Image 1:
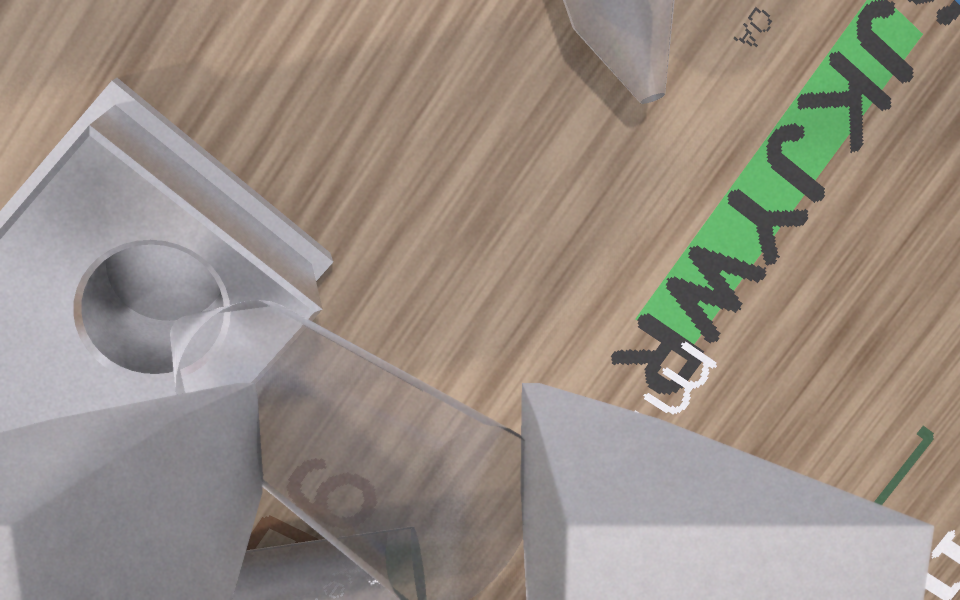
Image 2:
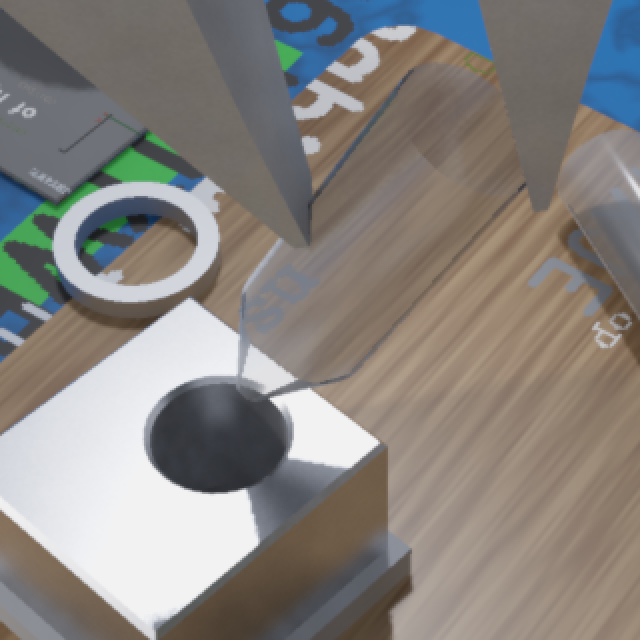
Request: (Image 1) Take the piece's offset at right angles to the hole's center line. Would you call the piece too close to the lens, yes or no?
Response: Yes

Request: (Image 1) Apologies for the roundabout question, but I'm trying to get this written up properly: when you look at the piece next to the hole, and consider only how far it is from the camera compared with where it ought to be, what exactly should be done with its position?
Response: Move it farther from the camera

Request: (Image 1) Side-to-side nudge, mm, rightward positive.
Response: -6 mm

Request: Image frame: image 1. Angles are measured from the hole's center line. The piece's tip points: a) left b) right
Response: a

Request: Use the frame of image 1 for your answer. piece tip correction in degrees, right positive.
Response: 28
